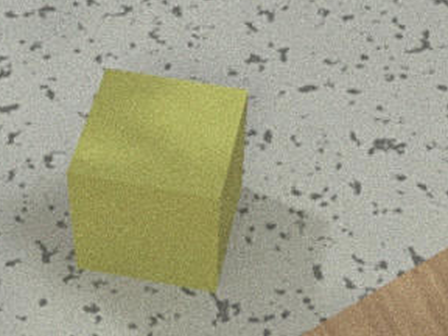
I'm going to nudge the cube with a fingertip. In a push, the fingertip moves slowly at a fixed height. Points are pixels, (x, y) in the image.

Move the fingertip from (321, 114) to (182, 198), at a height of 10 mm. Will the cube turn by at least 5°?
Yes.
